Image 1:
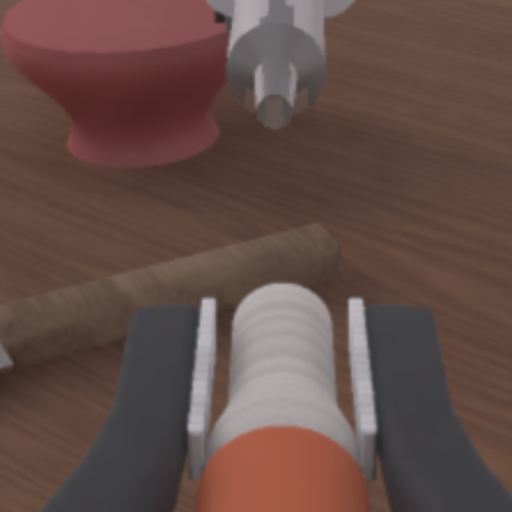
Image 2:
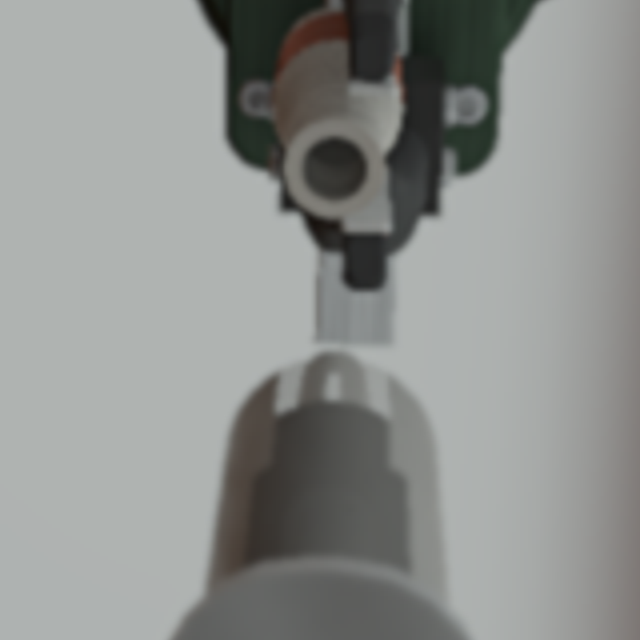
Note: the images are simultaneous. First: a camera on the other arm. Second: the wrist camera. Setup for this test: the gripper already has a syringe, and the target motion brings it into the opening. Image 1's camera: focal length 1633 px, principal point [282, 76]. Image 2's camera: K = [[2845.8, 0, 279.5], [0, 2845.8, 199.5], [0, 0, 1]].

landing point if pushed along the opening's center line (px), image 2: [340, 180]
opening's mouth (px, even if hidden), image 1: [282, 329]
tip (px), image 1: [274, 111]
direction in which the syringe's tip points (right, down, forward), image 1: [-0.01, 0.30, -0.95]
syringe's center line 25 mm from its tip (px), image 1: [276, 54]
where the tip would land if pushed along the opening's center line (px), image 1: [271, 323]
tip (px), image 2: [334, 380]
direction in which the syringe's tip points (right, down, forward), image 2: [0.03, -0.23, 0.97]

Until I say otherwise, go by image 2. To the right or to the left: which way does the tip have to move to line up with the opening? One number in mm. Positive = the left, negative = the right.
+1

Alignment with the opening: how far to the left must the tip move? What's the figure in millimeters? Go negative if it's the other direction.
+1
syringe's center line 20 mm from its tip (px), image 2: [330, 473]
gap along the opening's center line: 60 mm
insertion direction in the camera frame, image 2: [0.03, -0.24, 0.97]
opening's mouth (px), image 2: [334, 169]

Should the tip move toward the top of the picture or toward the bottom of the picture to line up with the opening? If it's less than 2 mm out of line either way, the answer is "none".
none
